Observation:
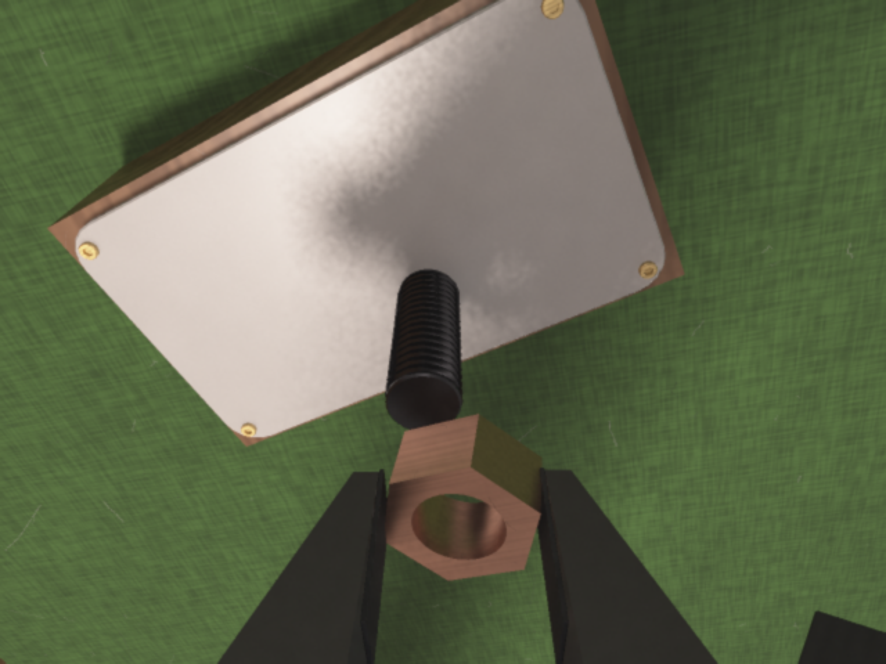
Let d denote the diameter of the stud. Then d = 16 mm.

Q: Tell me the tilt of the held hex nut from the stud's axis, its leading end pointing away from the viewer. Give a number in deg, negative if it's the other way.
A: 1
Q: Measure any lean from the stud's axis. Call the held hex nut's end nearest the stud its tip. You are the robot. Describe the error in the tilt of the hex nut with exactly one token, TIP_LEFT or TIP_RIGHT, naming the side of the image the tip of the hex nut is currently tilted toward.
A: TIP_RIGHT
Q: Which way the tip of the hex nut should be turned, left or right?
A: It should be turned to the left.
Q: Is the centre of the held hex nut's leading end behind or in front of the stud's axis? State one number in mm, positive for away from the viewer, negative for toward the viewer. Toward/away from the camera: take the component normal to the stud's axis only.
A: 6
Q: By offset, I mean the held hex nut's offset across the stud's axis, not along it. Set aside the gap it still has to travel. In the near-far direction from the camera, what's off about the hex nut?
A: It's too far from the camera.
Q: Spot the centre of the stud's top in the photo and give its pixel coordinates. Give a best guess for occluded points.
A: [423, 404]
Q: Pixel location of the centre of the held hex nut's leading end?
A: [467, 471]
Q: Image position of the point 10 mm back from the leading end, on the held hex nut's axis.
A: [461, 512]
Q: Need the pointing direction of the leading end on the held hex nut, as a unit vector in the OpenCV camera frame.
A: [0.15, -0.53, 0.83]
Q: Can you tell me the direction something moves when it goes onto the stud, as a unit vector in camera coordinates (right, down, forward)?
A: [0.01, -0.56, 0.83]
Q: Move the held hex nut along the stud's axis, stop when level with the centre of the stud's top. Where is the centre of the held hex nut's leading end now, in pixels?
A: [466, 429]
